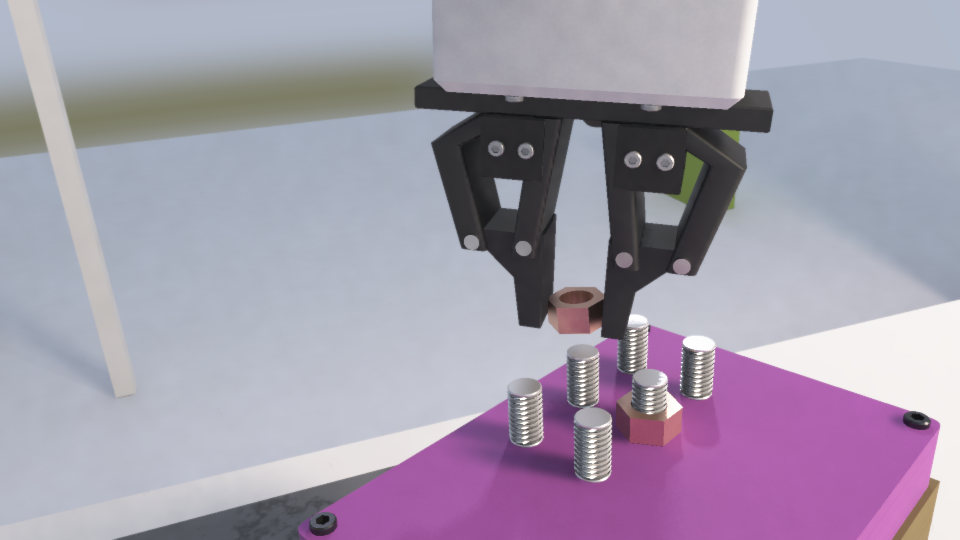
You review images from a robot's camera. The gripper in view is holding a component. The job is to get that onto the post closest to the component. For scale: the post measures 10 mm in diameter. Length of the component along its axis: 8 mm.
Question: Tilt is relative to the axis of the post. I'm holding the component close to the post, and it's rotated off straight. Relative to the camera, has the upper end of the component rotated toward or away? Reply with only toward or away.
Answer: away
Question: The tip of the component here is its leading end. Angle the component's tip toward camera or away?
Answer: away
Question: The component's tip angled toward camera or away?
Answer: toward
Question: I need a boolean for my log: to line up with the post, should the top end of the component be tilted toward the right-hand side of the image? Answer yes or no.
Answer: yes
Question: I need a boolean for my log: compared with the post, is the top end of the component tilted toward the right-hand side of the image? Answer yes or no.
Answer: no
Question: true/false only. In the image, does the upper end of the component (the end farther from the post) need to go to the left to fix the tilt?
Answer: false
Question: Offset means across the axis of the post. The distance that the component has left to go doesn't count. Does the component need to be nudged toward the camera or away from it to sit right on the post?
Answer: Toward it
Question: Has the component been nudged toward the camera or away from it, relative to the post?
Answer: Away from it
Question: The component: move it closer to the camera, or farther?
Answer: Closer
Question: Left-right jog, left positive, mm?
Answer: -1 mm
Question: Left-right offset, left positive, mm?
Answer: 1 mm
